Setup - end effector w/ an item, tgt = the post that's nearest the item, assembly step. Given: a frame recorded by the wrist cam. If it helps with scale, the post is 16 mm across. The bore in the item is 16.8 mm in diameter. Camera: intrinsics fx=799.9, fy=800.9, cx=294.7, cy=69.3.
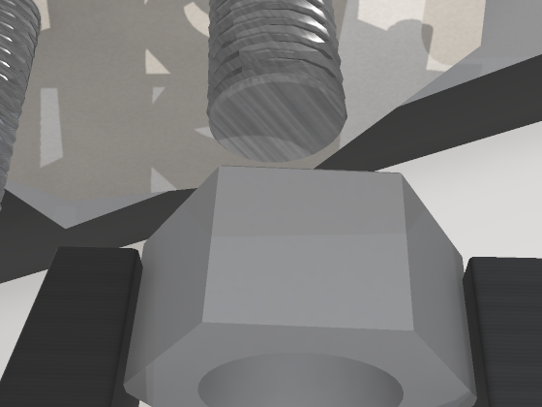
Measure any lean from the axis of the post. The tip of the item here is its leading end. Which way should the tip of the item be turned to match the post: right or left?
Left
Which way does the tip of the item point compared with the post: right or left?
Right
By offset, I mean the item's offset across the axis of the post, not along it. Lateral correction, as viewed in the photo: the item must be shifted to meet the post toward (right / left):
Left
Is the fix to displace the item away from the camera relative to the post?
Yes
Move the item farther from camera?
Yes
